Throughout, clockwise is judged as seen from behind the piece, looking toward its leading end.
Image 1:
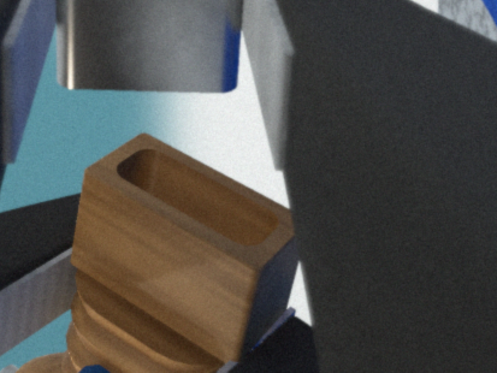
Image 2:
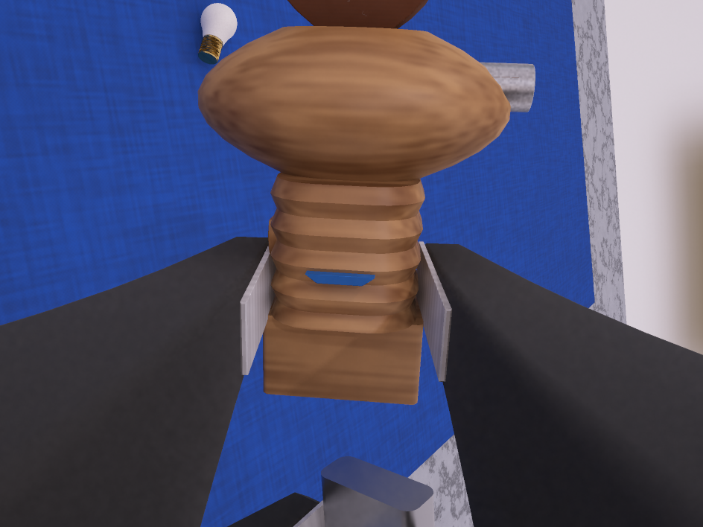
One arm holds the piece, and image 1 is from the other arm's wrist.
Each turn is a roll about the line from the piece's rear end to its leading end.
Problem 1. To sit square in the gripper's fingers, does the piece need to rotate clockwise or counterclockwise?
counterclockwise
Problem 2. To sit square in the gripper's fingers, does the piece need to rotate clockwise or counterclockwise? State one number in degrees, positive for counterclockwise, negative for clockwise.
5
